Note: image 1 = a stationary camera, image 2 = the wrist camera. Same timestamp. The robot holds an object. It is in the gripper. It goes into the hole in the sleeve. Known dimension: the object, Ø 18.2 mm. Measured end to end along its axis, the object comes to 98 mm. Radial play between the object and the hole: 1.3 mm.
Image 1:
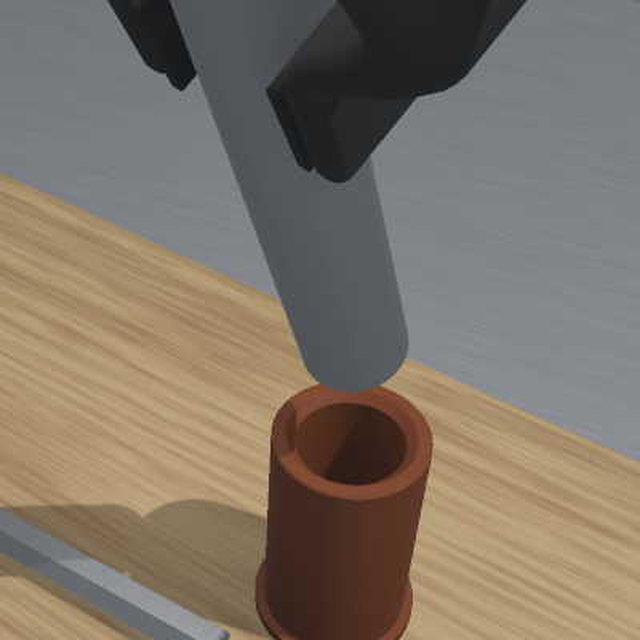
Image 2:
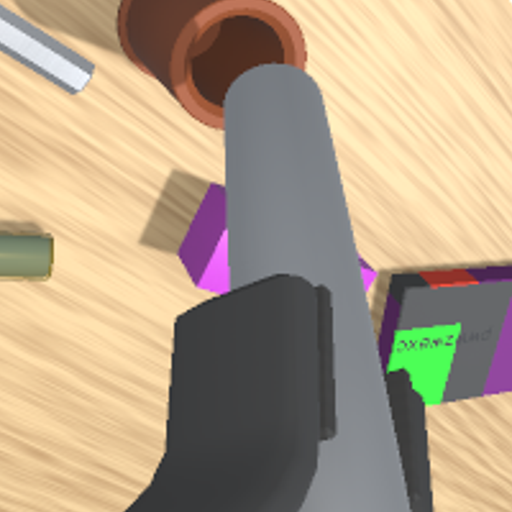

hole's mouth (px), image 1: (351, 435)
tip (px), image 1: (354, 345)
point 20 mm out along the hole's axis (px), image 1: (360, 357)
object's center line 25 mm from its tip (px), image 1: (330, 260)
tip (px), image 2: (273, 106)
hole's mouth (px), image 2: (240, 64)
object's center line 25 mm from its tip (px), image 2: (283, 185)
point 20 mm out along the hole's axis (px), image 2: (274, 90)
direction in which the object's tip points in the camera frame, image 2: [-0.11, -0.78, 0.62]
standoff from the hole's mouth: 24.8 mm
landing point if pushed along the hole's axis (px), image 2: (232, 73)
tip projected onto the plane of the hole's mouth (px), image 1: (343, 443)
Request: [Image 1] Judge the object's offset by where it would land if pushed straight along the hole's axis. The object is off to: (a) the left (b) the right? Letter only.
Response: a
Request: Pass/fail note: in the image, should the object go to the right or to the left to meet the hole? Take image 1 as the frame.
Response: To the right
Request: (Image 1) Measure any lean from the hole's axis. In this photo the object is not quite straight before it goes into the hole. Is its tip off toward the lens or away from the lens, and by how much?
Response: Away from the lens, 17°
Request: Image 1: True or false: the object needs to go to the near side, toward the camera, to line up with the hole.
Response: False
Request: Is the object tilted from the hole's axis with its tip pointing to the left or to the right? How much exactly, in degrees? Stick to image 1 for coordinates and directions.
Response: 12 deg right
